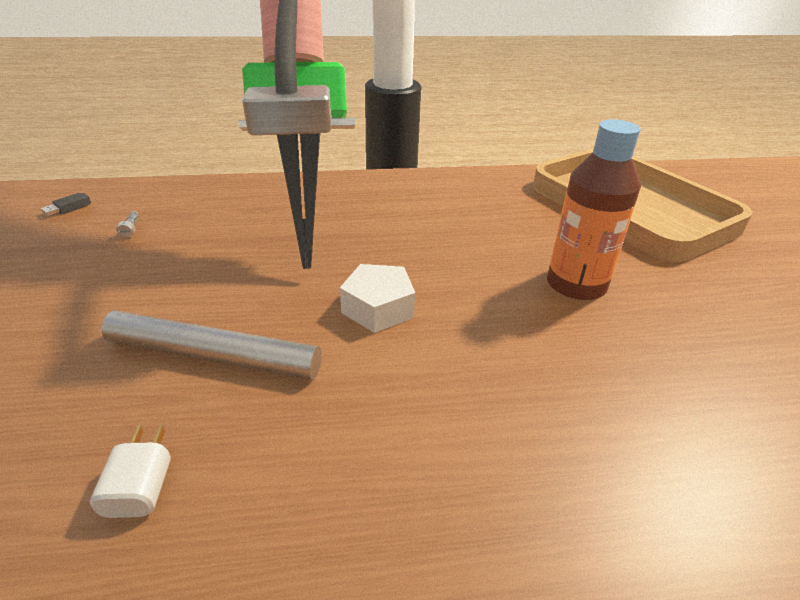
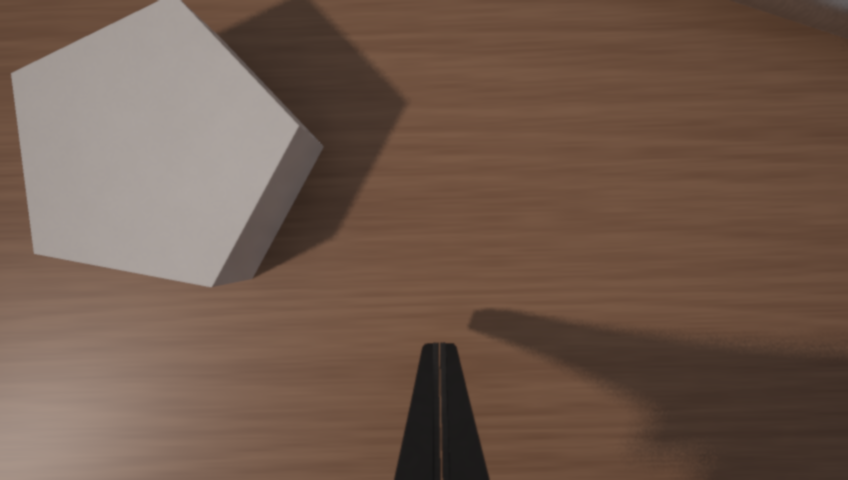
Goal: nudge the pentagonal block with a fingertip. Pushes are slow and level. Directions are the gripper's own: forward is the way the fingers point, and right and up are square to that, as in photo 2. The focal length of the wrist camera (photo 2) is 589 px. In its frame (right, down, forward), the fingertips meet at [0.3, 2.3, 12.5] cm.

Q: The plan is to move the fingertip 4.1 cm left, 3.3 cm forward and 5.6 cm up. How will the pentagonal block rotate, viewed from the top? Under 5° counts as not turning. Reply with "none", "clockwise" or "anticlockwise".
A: anticlockwise
